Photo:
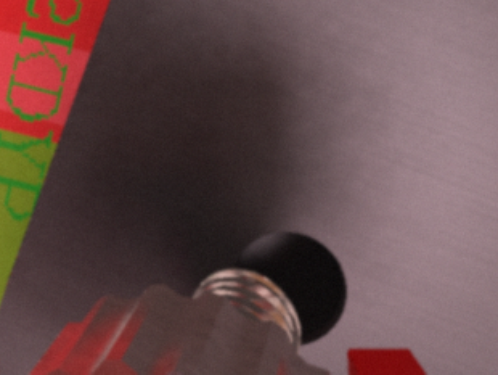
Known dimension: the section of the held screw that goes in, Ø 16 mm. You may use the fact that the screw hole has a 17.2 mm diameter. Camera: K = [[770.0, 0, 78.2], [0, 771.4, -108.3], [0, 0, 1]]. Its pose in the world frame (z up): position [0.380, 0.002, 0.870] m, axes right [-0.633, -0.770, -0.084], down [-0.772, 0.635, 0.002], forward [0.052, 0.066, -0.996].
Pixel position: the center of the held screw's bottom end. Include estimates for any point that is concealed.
x=245, y=321
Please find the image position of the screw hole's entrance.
x=288, y=289
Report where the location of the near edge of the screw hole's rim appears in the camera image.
x=271, y=233
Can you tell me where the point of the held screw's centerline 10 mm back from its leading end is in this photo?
x=231, y=361
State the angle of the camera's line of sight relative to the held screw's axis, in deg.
30.4°
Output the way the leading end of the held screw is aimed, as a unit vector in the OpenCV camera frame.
[0.38, 0.00, 0.92]
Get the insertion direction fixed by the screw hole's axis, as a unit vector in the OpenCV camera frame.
[0.08, 0.00, 1.00]
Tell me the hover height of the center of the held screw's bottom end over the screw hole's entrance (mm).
6 mm
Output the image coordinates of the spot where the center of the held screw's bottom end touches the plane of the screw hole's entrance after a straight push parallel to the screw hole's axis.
x=240, y=299
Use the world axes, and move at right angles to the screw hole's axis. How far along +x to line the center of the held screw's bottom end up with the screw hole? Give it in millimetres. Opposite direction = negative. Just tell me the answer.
-3
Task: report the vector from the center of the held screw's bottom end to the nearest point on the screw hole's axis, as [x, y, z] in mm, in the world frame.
[-3.1, -6.7, 0.0]
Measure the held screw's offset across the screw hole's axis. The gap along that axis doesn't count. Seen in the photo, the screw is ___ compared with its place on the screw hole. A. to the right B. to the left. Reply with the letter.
B
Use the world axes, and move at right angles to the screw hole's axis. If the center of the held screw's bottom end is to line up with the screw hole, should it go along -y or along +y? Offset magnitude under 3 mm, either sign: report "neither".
-y
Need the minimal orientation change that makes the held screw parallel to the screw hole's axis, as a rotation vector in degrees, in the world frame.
[14, -11, 0]
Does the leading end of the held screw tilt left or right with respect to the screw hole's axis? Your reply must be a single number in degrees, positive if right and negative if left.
16.8
